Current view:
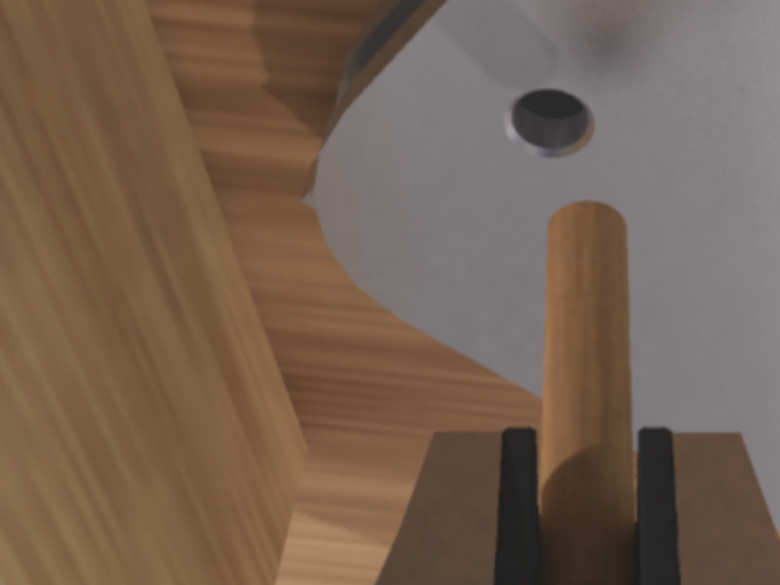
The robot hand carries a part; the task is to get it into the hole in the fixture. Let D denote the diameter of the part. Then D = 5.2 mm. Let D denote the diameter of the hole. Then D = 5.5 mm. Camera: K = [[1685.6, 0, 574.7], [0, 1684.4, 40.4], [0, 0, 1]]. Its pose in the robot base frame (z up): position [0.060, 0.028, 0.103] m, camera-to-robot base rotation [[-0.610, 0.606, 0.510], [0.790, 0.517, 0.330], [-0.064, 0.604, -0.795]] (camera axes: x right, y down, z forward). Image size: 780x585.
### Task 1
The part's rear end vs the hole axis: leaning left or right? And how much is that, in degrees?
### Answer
3° right
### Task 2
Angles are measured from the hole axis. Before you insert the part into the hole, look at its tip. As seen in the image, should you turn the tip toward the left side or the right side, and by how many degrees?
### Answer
The right side, 3 degrees
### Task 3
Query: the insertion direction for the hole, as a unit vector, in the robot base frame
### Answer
[0.00, 0.00, -1.00]
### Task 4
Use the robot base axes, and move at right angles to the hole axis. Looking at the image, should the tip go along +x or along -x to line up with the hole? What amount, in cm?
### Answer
0.2 cm +x
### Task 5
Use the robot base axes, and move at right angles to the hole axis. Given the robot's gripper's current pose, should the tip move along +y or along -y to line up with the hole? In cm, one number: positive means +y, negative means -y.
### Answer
-0.3
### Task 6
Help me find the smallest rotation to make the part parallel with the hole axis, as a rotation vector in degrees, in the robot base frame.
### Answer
[3, 2, 0]
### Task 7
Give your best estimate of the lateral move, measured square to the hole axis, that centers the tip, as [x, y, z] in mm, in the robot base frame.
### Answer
[1.8, -2.7, 0.0]
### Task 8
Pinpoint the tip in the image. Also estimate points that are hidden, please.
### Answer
[587, 230]
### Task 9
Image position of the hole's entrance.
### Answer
[549, 123]
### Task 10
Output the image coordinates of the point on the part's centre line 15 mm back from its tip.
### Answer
[587, 407]
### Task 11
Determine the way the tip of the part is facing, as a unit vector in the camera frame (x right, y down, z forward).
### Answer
[0.01, -0.60, 0.80]
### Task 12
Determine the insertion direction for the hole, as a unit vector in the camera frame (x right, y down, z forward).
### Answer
[0.06, -0.60, 0.79]
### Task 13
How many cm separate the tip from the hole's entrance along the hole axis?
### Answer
1.0 cm
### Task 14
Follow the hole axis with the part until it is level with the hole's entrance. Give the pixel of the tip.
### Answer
[595, 127]
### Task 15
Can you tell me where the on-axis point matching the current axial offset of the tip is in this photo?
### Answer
[537, 225]
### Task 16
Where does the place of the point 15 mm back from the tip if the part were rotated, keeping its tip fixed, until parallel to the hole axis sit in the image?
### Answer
[572, 407]
